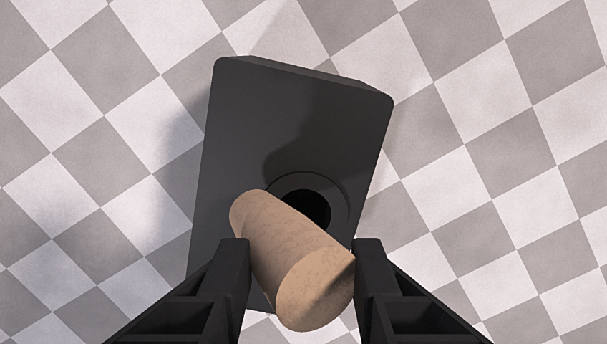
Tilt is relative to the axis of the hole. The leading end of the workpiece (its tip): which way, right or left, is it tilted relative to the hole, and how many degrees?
Left, 27.9°

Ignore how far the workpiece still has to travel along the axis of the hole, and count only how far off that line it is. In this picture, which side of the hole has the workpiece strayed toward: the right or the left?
It has strayed toward the left.

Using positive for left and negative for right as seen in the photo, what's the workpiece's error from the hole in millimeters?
+18.4 mm

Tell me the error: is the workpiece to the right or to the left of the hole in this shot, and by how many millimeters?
To the left, 18.4 millimeters

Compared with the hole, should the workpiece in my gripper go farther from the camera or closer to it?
It should go farther from the camera.

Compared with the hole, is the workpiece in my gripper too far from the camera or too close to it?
It's too close to the camera.

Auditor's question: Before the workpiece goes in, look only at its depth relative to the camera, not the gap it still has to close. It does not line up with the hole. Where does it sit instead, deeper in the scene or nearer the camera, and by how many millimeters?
Nearer the camera, 5.3 mm
